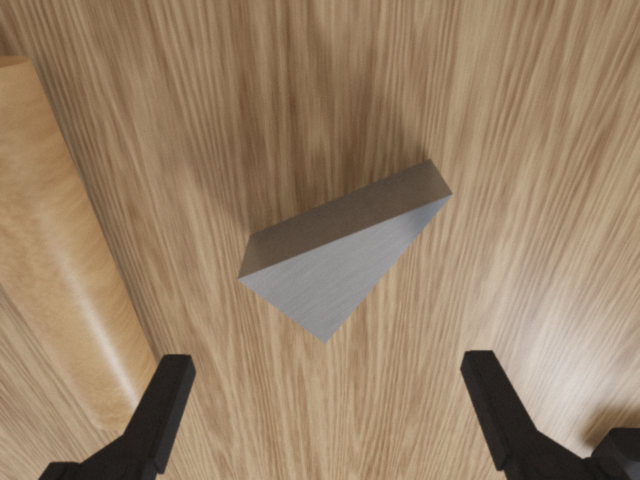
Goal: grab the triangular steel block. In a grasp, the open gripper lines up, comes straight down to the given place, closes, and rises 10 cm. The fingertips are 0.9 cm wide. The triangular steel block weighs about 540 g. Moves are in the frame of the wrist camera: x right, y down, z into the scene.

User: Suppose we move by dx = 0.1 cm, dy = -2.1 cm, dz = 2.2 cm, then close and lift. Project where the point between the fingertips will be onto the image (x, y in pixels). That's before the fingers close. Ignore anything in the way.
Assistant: (329, 288)

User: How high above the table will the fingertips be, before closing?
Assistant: 3.7 cm

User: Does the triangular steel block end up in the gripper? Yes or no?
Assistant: No

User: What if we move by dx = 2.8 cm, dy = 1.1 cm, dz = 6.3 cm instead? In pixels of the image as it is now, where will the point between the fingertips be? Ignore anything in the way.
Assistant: (382, 343)
